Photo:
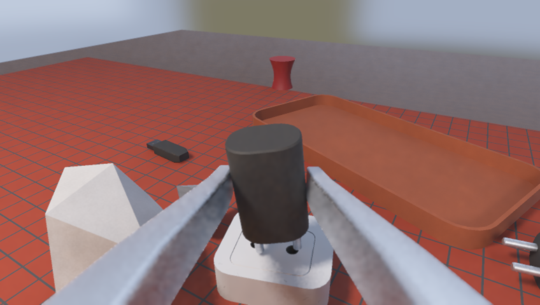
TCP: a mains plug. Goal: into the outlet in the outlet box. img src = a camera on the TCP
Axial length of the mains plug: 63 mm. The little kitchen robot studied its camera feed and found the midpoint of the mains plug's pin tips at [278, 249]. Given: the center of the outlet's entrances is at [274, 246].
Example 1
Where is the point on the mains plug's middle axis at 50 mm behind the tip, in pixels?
[266, 163]

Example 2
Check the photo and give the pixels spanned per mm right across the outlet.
1.9

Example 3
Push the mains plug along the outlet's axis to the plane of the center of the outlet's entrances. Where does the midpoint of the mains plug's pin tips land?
[278, 253]

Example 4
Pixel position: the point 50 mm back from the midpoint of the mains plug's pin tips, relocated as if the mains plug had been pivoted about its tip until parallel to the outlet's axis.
[279, 163]

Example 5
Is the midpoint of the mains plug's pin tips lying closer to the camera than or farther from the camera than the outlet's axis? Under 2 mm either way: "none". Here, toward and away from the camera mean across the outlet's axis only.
Closer

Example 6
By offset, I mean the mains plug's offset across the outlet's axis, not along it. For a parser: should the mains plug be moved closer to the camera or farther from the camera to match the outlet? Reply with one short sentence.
It should be moved farther from the camera.

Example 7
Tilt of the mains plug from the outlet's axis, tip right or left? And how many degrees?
Right, 6 degrees

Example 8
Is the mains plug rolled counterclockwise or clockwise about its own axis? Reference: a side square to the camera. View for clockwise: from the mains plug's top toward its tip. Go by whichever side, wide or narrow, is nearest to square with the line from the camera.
Clockwise

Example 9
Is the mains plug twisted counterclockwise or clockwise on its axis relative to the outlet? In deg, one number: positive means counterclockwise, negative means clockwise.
+13
